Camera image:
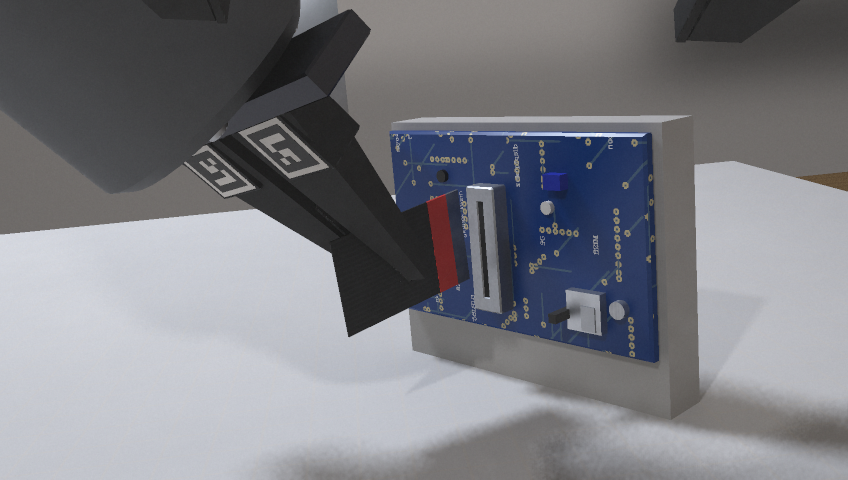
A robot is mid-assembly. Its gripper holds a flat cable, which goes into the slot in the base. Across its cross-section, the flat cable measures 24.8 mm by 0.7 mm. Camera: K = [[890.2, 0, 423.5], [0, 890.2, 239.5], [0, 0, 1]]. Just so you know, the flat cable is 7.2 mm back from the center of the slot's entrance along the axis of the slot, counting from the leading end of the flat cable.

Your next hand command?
Swing the flat cable's back end 6.3° up in the image and 8.9° towards the camera, pivoting on its tip. Twist it 5.4° counterclockwise, as seen from its back end. Shift the flat cable 5 mm down in the image and 2 mm away from the camera. Then slide it straight in.
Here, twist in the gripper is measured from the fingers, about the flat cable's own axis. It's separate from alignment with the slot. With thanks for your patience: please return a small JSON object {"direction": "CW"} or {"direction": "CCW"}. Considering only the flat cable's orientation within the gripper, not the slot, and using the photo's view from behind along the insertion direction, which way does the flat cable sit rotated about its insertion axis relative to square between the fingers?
{"direction": "CW"}
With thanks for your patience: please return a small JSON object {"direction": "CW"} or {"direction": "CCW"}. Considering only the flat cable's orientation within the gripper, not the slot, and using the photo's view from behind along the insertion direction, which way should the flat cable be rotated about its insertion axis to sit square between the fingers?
{"direction": "CCW"}
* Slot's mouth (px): (483, 250)
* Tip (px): (463, 234)
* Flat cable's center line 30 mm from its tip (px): (368, 277)
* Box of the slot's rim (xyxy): [477, 202, 489, 297]
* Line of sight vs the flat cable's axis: 55.1°
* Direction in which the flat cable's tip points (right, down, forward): [0.77, -0.34, 0.54]
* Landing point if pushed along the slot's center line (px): (481, 229)
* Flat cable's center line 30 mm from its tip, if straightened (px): (374, 260)
